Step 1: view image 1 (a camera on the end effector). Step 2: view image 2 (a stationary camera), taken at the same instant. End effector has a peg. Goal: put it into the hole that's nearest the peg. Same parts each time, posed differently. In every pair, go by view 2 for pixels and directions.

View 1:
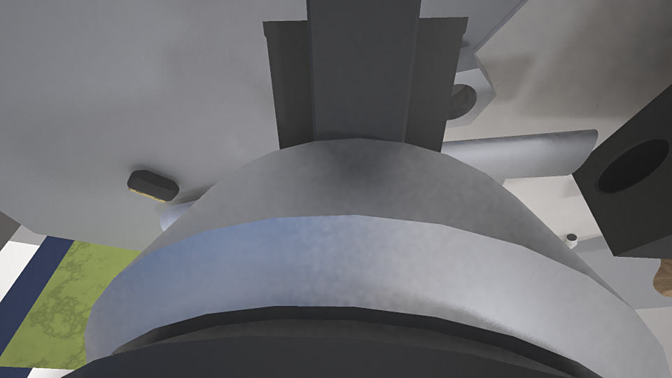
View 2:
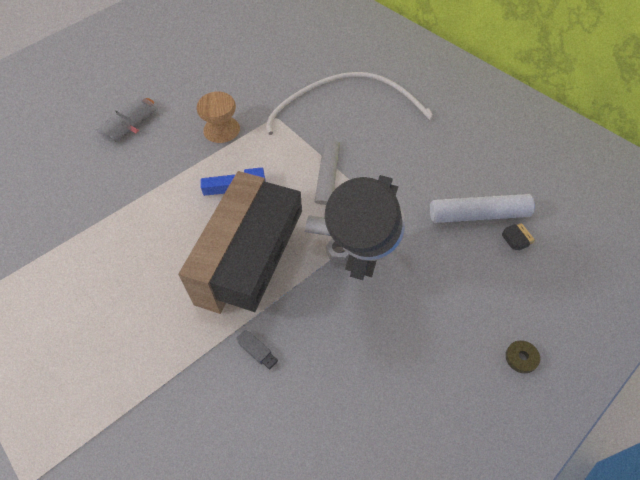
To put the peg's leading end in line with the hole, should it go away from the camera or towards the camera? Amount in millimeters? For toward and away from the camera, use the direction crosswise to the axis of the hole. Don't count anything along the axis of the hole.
towards, 4.1 mm
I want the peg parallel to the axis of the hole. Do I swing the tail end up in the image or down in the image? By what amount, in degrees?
down, 7°
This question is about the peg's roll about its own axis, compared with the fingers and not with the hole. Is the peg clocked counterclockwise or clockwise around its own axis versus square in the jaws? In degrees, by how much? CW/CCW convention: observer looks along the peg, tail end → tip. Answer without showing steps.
clockwise, 26°
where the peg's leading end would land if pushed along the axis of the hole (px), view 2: [295, 220]

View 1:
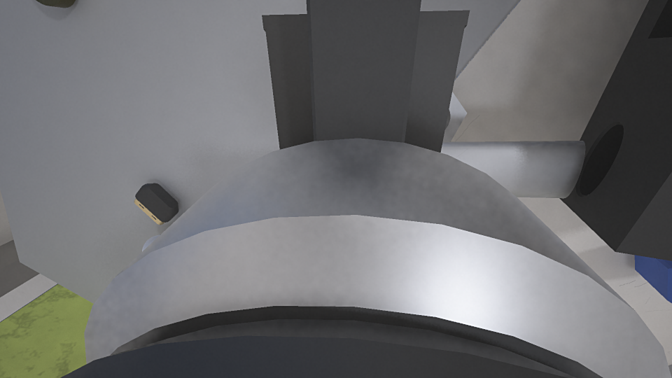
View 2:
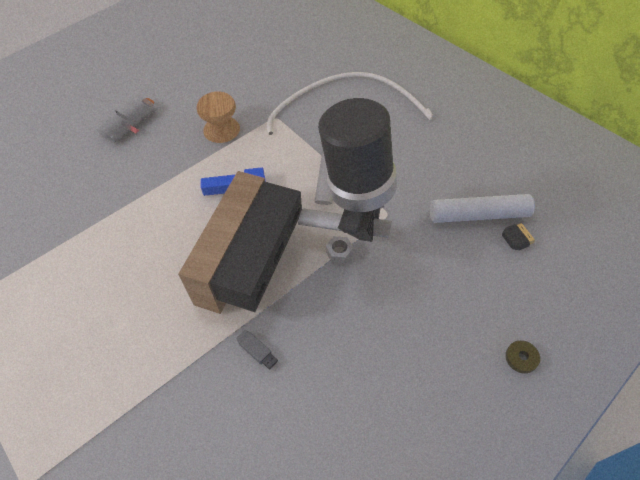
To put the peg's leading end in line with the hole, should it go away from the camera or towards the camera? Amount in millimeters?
towards, 5.4 mm
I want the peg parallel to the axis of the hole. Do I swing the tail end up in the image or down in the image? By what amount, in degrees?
down, 7°
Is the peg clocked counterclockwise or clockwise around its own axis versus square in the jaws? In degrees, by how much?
counterclockwise, 3°
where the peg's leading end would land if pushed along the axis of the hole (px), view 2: [297, 215]

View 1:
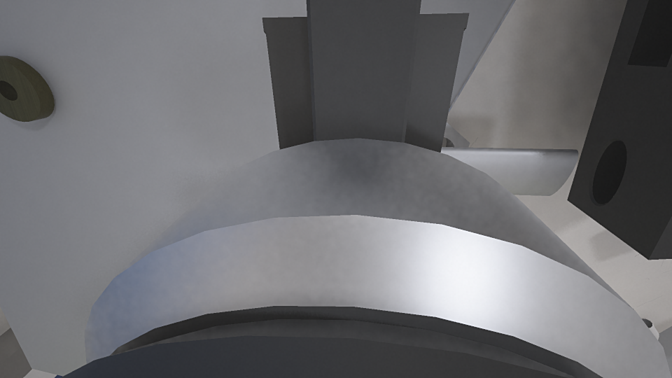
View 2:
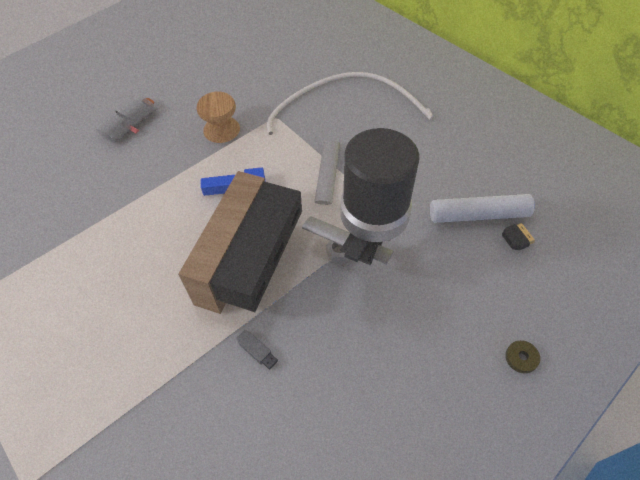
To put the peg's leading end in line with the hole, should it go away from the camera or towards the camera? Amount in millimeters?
towards, 3.0 mm
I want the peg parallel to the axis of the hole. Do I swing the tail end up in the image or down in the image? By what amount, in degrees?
up, 7°
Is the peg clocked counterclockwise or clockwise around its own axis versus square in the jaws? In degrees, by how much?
clockwise, 13°
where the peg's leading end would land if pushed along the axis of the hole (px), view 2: [295, 219]

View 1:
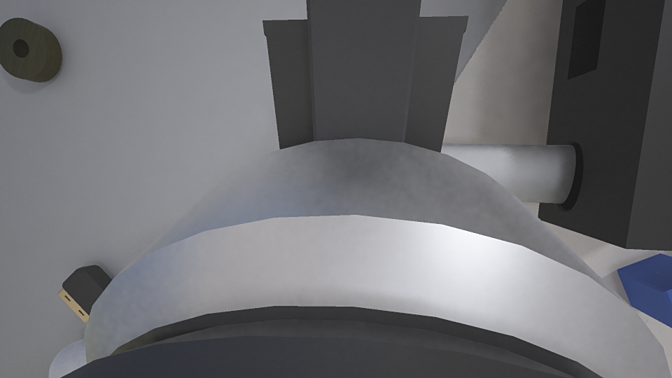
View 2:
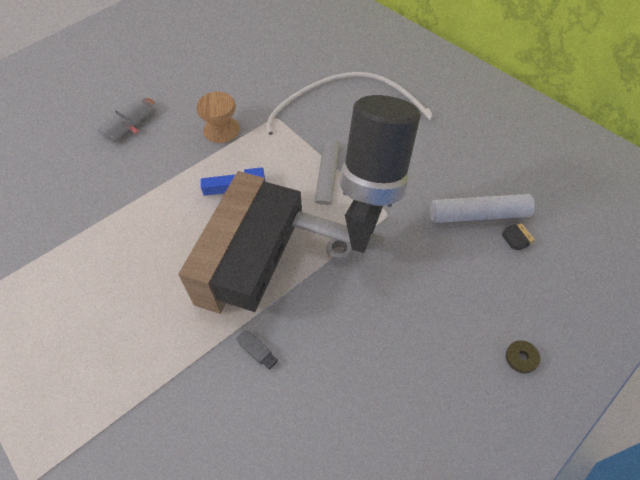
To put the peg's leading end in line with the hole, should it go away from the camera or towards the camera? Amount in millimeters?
towards, 0.2 mm
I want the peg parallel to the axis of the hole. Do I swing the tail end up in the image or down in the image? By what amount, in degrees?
up, 1°
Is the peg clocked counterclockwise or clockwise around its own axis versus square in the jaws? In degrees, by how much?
counterclockwise, 17°
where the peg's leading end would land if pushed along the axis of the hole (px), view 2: [295, 218]
